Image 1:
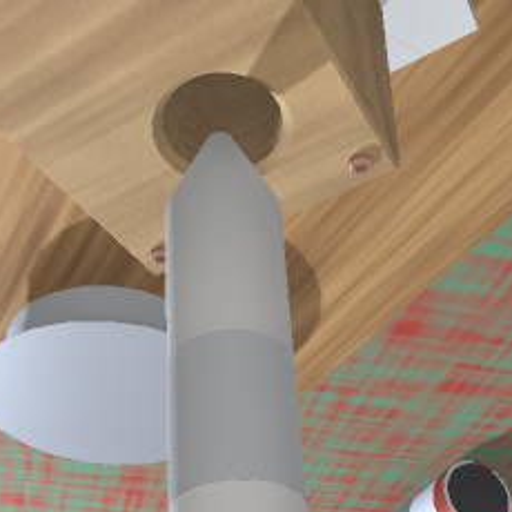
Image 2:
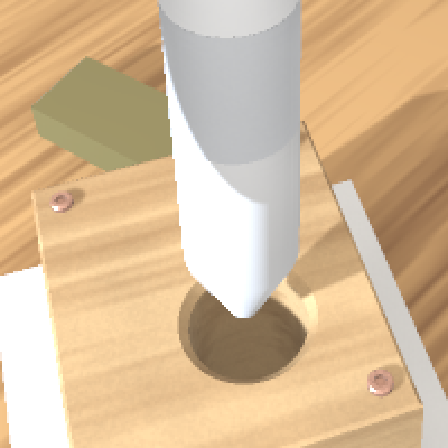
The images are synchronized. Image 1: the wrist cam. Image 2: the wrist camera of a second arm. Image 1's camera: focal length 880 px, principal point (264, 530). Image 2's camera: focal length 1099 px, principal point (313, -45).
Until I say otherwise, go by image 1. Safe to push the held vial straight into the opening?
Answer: No. Swing the held vial's back end 2° to the far side, pivoting on its leading end. Then slide it straight in.
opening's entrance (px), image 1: (222, 132)
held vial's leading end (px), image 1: (219, 143)
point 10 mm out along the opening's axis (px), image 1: (223, 175)
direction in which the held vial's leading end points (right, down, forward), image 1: [-0.06, -0.90, 0.43]
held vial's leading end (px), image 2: (244, 306)
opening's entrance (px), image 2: (248, 318)
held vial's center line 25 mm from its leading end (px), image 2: (240, 213)
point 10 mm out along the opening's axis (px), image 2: (244, 285)
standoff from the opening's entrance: 3.0 mm
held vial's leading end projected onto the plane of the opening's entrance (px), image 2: (245, 316)
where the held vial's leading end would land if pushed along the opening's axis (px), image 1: (219, 130)
